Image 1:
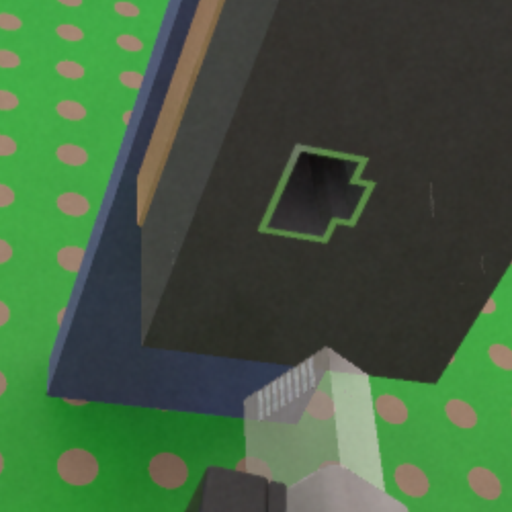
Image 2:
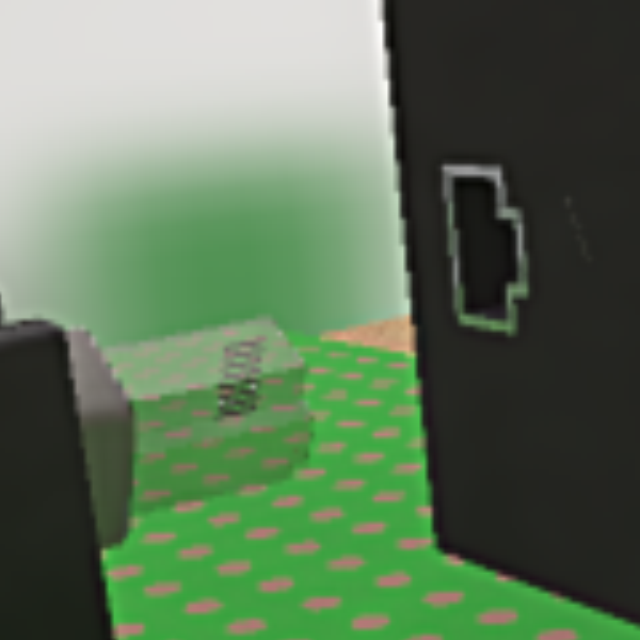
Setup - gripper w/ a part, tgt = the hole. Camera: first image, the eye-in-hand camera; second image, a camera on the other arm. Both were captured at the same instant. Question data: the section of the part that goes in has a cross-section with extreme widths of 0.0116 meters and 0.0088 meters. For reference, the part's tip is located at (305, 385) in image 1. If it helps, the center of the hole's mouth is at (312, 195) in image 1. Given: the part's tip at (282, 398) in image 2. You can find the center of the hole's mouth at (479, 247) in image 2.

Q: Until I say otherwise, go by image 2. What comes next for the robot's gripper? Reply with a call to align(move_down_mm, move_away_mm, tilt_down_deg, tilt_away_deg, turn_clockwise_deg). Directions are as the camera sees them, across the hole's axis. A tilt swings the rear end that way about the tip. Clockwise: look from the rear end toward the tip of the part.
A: align(-8.7, -2.0, 1, -3, -29)
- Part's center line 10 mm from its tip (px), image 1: (313, 469)
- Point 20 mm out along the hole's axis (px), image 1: (337, 331)
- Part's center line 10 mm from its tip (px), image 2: (166, 422)
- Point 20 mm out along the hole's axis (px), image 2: (268, 288)
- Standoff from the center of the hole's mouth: 20 mm
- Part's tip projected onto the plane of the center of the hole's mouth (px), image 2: (488, 351)
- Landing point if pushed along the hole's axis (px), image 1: (285, 249)

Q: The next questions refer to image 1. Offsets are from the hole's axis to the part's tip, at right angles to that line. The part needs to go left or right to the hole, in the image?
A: Right

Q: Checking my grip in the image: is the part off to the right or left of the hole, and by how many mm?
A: Left, 4 mm
